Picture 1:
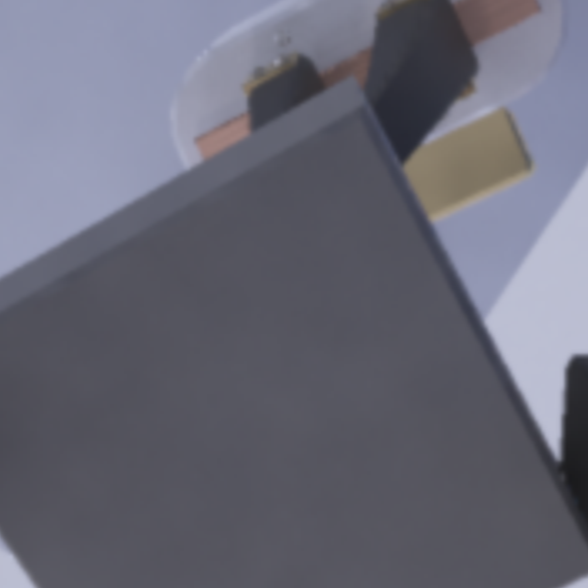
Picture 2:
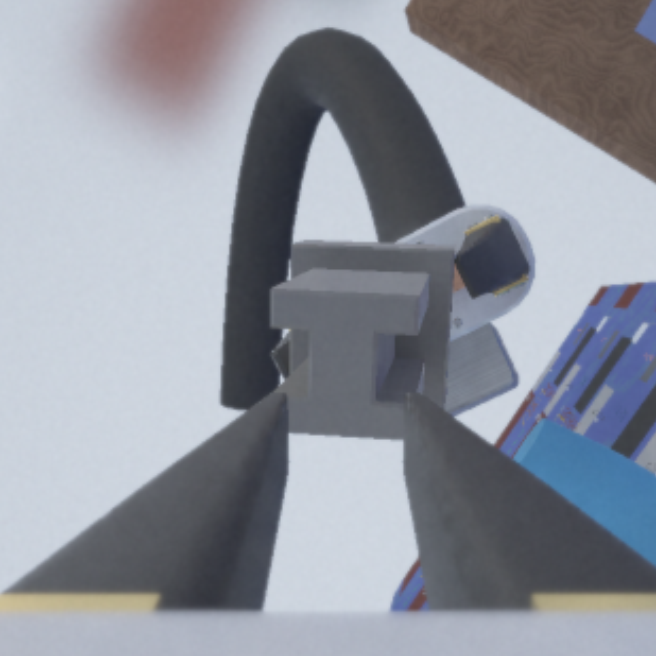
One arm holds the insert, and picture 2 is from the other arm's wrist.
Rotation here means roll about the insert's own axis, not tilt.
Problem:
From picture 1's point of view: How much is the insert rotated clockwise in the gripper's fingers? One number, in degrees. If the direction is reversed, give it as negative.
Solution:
-30
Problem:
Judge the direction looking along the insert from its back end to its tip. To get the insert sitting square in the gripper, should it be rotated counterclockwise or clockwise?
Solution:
Clockwise
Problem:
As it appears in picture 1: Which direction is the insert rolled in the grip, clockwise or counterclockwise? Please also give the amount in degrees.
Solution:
Counterclockwise, 30°
